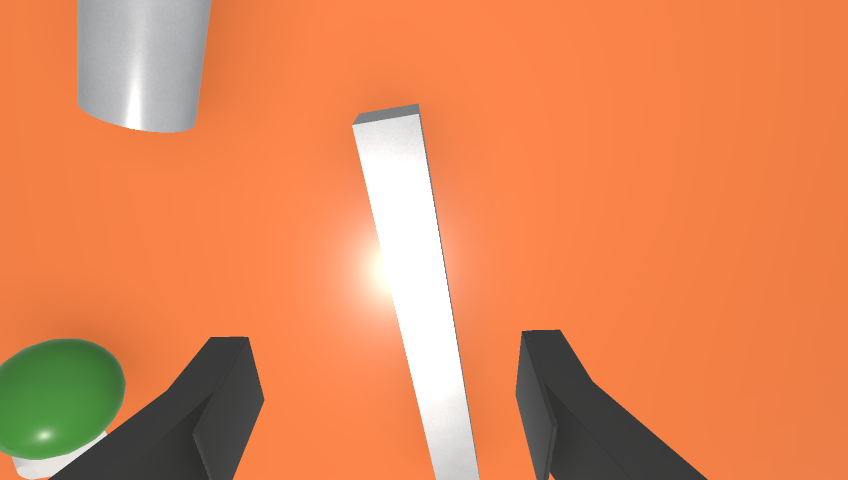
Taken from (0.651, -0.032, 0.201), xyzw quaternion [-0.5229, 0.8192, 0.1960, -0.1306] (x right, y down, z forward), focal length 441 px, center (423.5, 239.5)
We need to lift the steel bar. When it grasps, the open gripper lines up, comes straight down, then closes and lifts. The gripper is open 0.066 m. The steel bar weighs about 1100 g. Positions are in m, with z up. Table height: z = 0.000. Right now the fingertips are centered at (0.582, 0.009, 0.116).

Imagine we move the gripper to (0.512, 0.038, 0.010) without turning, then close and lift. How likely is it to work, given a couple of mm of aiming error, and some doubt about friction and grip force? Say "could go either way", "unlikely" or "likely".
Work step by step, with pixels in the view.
Open fingertips: (351, 334) and (472, 332)
Their height above the table: 0.010 m
Way in: clear.
The fingers overlap it by 0.013 m from their tips.
Width at the pads: 0.028 m
Once gripped, the pads press on it about 5° from head-on.
Weight: about 1100 g
Center of mass: (430, 332), 0.001 m horizontally from the middle of where it's gripped
The pads can hold that.
Answer: likely

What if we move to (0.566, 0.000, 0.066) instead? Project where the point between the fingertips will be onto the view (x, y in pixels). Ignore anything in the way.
(439, 290)

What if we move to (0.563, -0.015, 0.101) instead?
(493, 349)

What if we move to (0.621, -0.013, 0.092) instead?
(401, 167)

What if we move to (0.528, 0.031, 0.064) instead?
(407, 381)

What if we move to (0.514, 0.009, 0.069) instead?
(470, 399)

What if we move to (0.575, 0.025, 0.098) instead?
(354, 356)

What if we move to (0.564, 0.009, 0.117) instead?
(418, 414)

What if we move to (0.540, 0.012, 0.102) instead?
(440, 427)
